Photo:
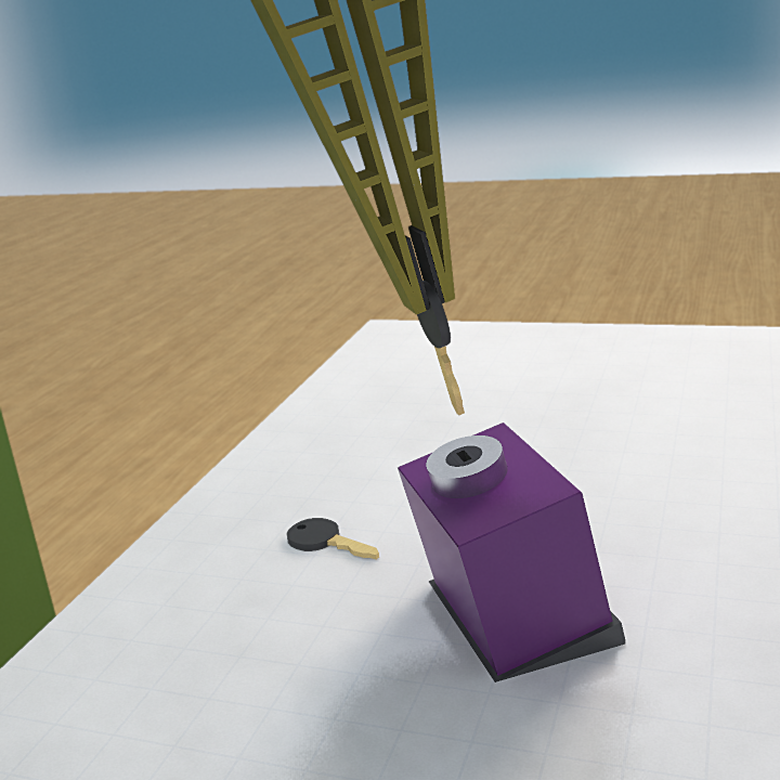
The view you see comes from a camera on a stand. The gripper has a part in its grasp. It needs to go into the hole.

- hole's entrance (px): [463, 456]
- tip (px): [460, 413]
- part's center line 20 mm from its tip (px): [443, 357]
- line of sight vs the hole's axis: 60°
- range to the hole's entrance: 32.3 cm
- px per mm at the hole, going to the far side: 1.5
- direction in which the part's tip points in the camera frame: [0.29, 0.90, 0.33]
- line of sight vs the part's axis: 69°
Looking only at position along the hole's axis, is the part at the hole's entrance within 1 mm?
no
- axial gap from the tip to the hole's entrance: 16.0 mm
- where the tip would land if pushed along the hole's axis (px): [472, 454]
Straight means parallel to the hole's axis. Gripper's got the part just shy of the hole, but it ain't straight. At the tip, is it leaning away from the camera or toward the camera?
Toward
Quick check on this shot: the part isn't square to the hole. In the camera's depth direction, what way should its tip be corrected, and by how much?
Away from the camera, 6°
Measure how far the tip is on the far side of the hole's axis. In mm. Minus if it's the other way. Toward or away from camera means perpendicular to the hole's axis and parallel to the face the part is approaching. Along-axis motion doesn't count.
-0.9
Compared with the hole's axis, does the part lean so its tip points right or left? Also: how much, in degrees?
1° right
